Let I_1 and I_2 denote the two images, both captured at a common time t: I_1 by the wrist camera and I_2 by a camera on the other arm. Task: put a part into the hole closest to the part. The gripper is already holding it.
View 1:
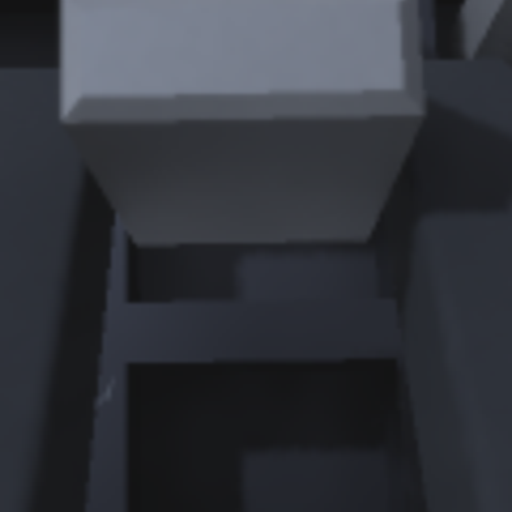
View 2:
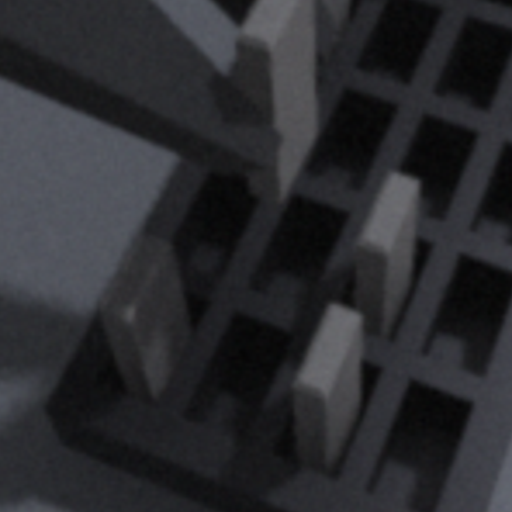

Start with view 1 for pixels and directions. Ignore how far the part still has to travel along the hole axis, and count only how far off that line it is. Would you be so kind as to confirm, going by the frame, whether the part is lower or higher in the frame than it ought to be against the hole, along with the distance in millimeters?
Lower, 2.2 mm
